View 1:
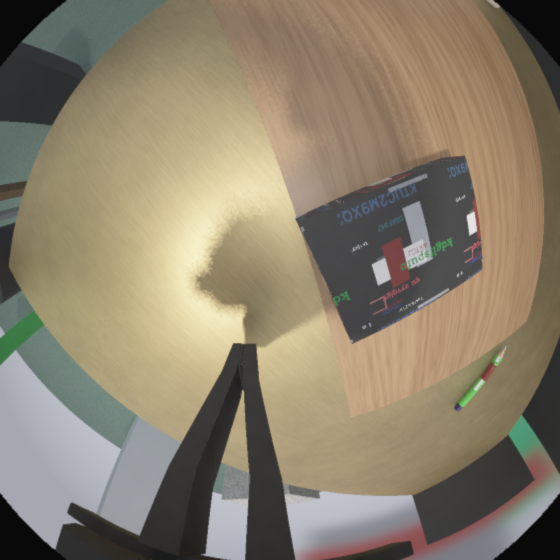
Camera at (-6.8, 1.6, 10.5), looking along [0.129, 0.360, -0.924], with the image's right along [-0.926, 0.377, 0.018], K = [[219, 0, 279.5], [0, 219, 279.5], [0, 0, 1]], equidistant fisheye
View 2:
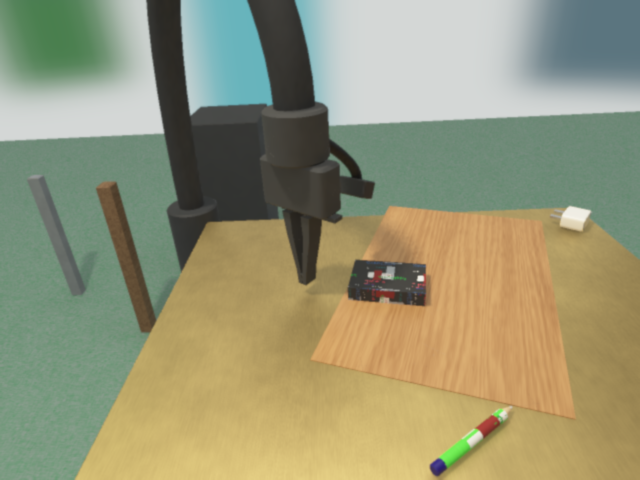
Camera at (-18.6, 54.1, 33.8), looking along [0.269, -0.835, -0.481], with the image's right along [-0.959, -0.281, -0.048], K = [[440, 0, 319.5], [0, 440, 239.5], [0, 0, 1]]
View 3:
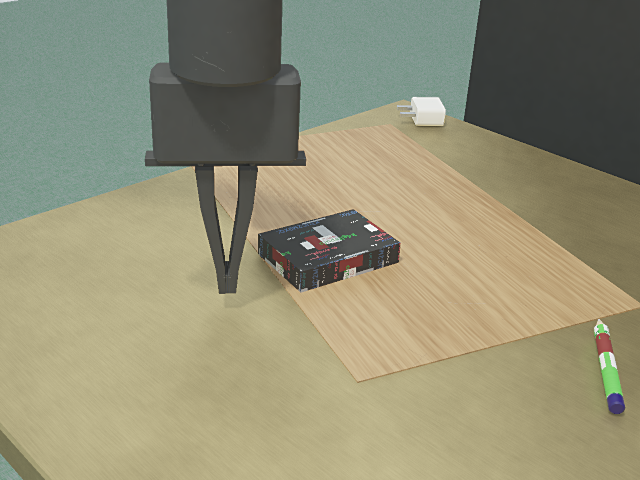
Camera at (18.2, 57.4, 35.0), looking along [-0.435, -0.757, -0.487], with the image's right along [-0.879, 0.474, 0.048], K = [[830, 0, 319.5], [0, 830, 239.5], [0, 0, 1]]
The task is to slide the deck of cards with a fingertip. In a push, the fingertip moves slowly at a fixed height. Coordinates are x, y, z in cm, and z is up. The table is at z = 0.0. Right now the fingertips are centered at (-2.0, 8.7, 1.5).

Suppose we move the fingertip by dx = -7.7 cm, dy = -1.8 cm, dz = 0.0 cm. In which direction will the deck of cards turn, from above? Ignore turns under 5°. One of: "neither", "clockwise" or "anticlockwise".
neither
